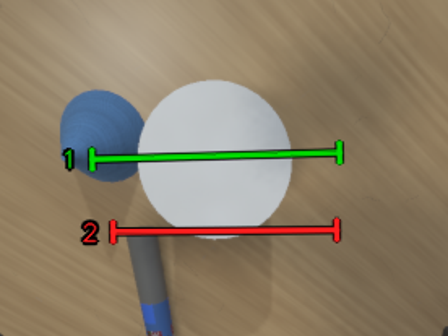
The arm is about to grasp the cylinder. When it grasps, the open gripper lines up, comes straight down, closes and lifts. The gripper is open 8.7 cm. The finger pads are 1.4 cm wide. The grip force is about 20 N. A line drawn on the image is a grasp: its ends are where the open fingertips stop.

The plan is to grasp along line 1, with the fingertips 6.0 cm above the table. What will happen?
It's held firmly, and lifts cleanly.
